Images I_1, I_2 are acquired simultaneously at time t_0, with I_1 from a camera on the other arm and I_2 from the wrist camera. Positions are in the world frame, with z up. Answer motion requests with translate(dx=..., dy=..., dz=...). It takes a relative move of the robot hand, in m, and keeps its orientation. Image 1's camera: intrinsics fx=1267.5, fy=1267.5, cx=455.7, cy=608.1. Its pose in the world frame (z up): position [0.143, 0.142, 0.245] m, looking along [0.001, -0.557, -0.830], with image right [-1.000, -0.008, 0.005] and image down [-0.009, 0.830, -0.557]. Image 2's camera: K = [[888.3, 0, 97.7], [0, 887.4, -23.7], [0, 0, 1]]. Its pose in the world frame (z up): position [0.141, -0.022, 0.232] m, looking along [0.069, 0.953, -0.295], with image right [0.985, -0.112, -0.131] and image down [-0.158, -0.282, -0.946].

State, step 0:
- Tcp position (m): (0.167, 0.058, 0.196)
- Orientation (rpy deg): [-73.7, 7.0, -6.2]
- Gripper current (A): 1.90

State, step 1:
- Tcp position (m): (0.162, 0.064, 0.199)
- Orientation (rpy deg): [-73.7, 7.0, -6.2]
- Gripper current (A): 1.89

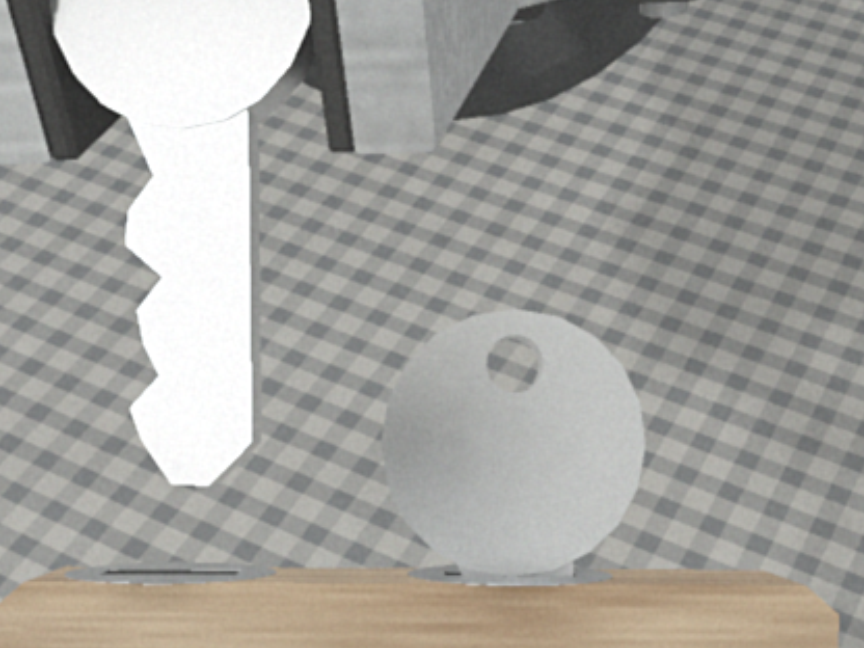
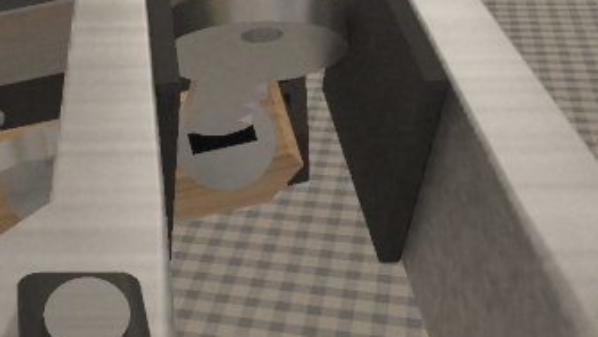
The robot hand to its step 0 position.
translate(dx=0.005, dy=-0.006, dz=-0.003)

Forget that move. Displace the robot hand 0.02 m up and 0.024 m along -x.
translate(dx=-0.024, dy=0.000, dz=0.020)

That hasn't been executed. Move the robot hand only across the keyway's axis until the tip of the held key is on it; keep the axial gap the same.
translate(dx=0.002, dy=0.000, dz=0.000)
